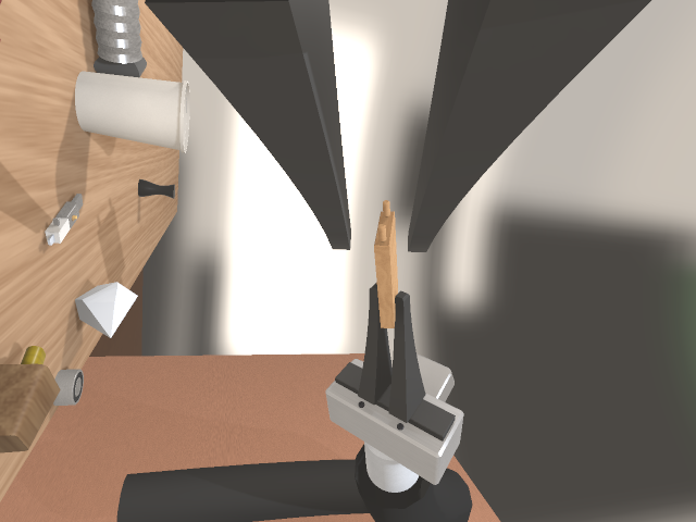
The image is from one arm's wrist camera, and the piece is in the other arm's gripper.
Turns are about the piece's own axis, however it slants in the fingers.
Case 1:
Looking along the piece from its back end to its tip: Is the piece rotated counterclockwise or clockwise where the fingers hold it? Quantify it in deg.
26.4° clockwise
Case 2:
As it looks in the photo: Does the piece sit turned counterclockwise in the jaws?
Yes
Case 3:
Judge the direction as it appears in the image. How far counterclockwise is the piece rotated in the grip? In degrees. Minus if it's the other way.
26.4
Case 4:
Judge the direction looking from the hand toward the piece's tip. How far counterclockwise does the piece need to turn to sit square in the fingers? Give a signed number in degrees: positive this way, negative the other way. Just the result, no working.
26.4
